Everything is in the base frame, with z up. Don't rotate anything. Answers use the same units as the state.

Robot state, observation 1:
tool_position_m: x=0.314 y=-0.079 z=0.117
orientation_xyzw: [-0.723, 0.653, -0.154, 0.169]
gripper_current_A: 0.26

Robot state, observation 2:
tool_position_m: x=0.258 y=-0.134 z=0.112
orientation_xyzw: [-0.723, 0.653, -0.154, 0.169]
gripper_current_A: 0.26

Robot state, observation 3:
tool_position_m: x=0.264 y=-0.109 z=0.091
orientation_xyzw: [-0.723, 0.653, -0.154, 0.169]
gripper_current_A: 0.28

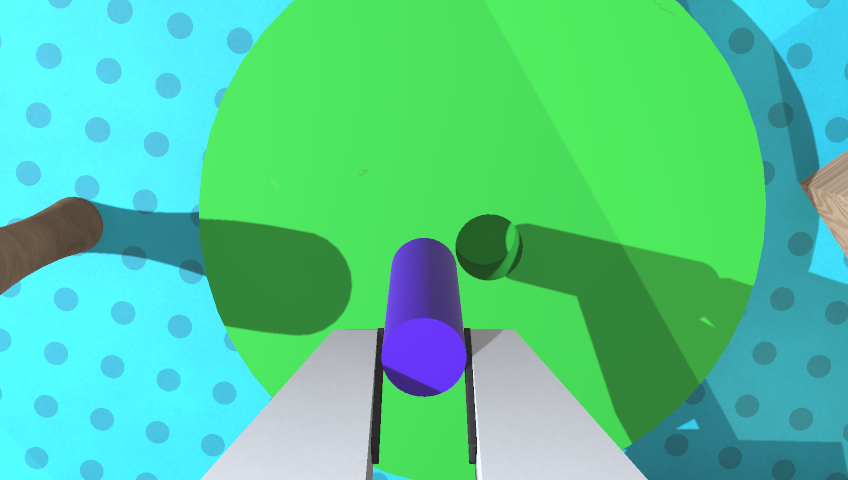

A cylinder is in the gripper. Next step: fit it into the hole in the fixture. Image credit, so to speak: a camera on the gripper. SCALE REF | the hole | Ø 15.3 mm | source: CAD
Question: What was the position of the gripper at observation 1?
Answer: x=0.314 y=-0.079 z=0.117
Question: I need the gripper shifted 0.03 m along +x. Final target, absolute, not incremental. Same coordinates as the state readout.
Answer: x=0.294 y=-0.109 z=0.091
